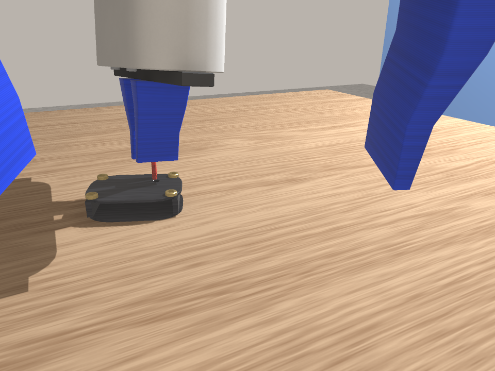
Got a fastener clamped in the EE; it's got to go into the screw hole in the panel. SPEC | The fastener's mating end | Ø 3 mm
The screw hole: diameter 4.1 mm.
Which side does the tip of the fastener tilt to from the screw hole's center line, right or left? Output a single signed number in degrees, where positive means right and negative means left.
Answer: 0
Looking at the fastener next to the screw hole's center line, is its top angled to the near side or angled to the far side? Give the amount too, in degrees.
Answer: Can't tell exactly from this view: somewhere between 19° to the near side and 18° to the far side. I'd look again from closer, or from another side.
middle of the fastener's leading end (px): (154, 178)
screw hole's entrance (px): (155, 180)
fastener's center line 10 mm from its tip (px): (153, 163)
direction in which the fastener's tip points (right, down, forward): [-0.02, 0.92, 0.39]
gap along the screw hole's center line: 1 mm
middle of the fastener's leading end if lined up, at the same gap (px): (155, 178)
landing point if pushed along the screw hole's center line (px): (155, 180)
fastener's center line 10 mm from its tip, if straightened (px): (153, 163)
